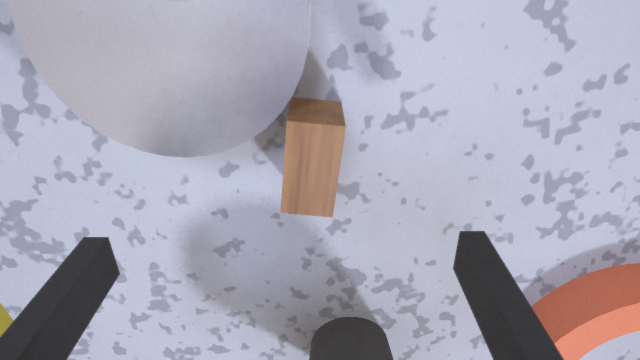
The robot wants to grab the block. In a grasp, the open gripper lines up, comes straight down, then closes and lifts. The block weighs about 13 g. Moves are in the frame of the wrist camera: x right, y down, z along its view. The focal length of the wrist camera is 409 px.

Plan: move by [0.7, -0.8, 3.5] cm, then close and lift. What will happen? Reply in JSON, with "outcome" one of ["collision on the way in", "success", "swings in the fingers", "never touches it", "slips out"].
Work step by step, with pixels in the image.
Open fingertips: [179, 216] and [443, 212]
Their height above the table: 2.4 cm
Way in: clear.
The fingers overlap it by 0.4 cm from their tips.
Width at the pads: 2.0 cm
Once gripped, the pads press on it head-on.
Weight: about 13 g
Center of mass: [311, 156], 1.7 cm horizontally from the middle of where it's gripped
The pads can hold that.
Answer: {"outcome": "success"}
